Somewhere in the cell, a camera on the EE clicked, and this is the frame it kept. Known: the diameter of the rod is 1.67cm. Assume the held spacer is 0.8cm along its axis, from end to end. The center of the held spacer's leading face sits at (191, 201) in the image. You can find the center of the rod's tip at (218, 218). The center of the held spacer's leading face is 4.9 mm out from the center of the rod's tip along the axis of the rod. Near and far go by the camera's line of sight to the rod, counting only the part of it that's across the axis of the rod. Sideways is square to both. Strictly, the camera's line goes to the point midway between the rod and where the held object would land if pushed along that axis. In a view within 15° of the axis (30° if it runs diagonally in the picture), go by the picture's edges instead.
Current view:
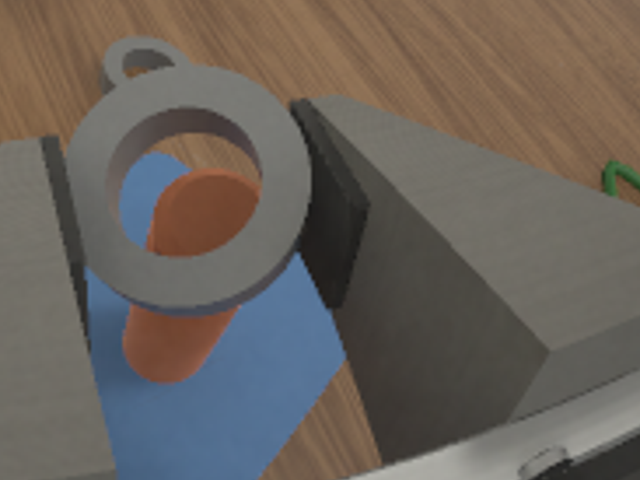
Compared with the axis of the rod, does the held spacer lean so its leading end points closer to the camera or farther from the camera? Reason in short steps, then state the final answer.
Leading end at (191, 201)
10 mm back along its center line: (180, 175)
If it were straight, that would be at (203, 162)
The difference has a component of 17.9 px closer to the camera
At about 7.99 px/mm, that's 17.9 / 7.99 = 2.2 mm
Its rear end leans asin(2.2 / 10) = 13° that way, so its leading end points farther from the camera
Answer: Farther

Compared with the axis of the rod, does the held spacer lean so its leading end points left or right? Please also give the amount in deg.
Right, 10°
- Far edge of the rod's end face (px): (233, 177)
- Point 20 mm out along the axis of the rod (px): (249, 141)
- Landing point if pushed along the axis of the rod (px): (185, 217)
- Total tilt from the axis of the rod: 17°
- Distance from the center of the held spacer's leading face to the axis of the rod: 4.2 mm
